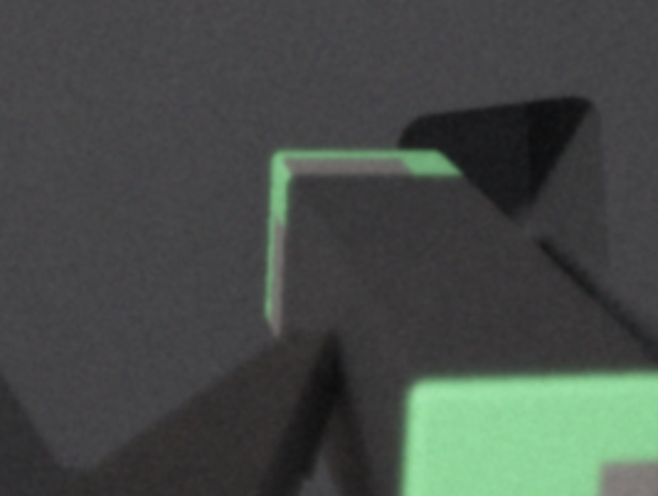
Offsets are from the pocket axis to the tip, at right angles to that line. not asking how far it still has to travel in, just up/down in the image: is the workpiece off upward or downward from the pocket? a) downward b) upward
a

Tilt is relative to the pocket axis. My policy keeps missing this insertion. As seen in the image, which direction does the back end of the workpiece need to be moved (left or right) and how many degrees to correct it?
Right, 3 degrees

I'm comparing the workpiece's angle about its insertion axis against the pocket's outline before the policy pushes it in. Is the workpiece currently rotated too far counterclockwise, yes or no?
No.

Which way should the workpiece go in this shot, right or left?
It should go right.

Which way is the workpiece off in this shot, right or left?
It's off to the left.

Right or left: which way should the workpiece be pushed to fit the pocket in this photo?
It should be pushed to the right.
